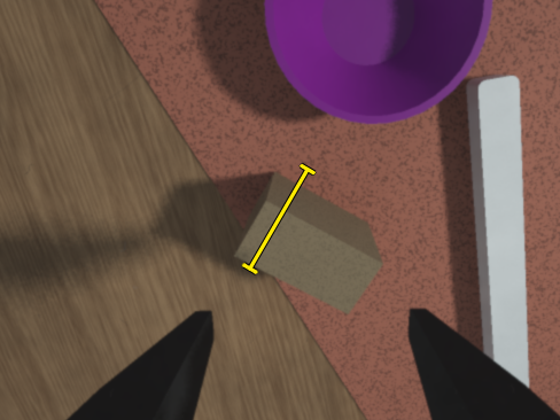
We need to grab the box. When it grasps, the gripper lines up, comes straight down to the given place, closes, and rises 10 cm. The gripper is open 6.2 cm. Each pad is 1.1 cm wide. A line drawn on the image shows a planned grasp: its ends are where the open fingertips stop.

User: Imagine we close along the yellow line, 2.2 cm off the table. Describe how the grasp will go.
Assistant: It's held firmly, and lifts cleanly.
